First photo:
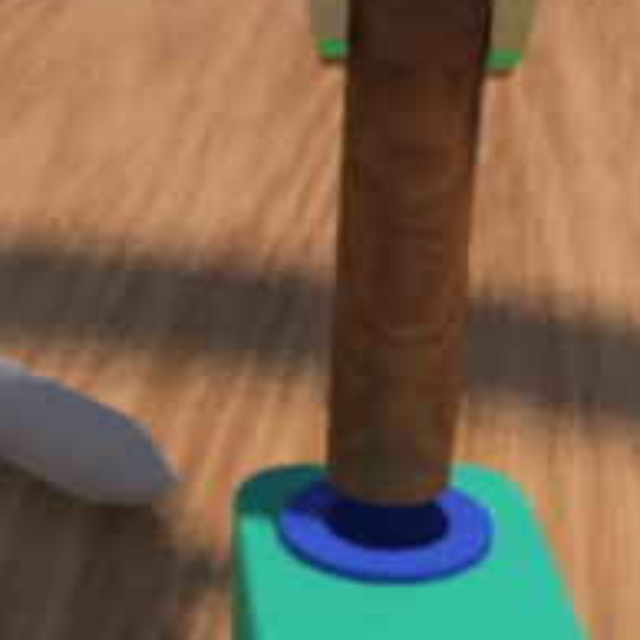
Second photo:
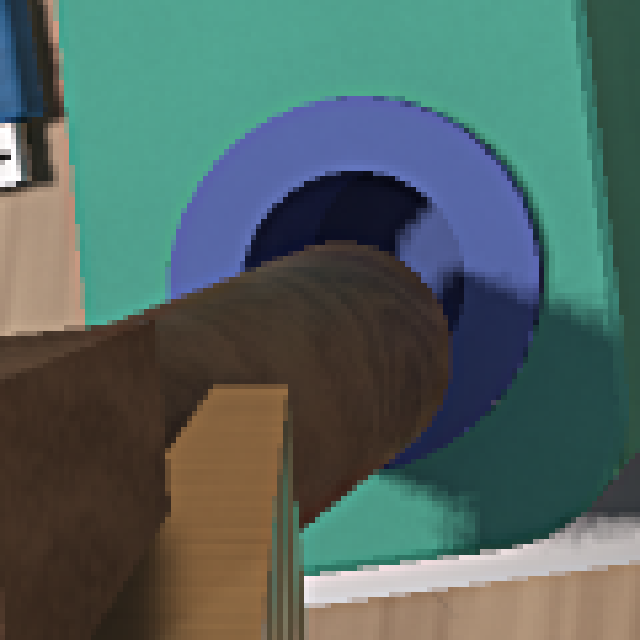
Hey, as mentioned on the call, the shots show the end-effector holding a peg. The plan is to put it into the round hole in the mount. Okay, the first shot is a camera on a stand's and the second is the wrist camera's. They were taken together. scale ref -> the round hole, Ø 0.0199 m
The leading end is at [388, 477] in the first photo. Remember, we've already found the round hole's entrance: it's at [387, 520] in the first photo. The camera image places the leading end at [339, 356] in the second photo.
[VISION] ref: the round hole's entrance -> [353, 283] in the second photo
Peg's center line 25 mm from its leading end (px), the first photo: [398, 326]
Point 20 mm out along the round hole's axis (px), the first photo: [393, 402]
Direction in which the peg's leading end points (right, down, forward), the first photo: [-0.10, 0.86, 0.49]
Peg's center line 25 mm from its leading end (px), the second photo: [256, 404]
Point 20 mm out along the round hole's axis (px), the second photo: [293, 305]
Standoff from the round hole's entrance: 4.6 mm
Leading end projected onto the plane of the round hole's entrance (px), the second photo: [352, 350]
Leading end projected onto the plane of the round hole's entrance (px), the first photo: [386, 503]
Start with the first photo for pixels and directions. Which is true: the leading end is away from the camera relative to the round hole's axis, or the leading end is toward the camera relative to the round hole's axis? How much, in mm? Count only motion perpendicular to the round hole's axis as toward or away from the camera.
5.9 mm away
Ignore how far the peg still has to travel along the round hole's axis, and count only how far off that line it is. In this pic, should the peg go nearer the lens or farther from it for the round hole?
Nearer
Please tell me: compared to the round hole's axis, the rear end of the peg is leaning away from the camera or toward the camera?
Away
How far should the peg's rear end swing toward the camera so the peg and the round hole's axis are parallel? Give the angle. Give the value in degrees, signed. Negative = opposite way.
+2
